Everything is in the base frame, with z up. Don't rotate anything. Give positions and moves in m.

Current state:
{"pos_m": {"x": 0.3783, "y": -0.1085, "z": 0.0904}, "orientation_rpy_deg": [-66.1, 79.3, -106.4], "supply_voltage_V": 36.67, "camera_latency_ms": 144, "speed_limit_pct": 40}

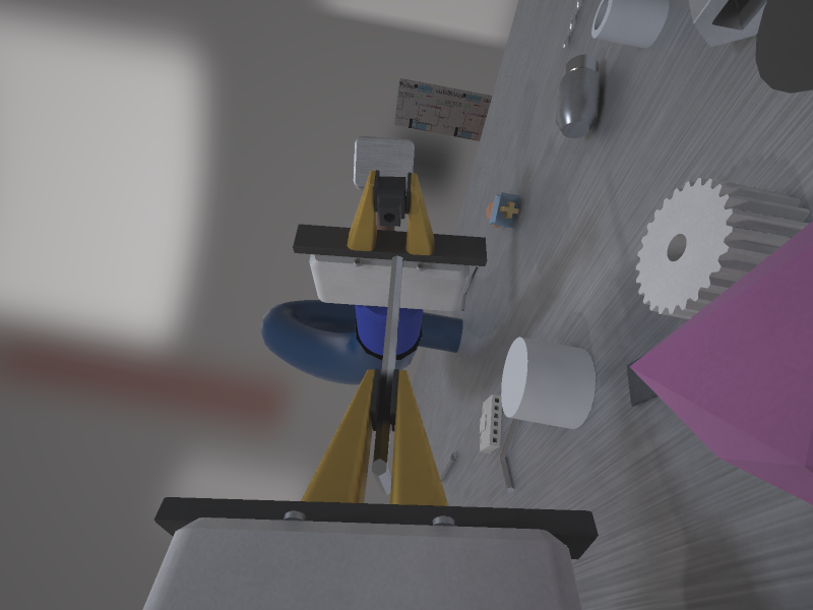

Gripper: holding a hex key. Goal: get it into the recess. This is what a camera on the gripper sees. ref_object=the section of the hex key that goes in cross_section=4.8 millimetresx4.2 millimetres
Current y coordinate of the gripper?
-0.1085
